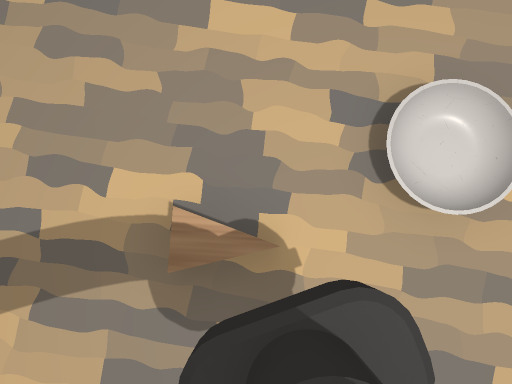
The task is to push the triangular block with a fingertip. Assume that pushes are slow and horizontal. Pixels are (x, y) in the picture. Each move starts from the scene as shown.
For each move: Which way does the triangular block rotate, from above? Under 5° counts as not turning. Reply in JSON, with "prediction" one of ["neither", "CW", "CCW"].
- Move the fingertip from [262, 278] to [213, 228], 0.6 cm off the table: {"prediction": "CCW"}
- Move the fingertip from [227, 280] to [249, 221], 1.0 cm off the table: {"prediction": "CCW"}
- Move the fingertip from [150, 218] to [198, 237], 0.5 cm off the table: {"prediction": "neither"}
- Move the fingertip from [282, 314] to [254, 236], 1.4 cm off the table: {"prediction": "CCW"}
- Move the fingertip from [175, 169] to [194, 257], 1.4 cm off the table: {"prediction": "CCW"}
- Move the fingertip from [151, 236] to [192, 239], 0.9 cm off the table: {"prediction": "neither"}
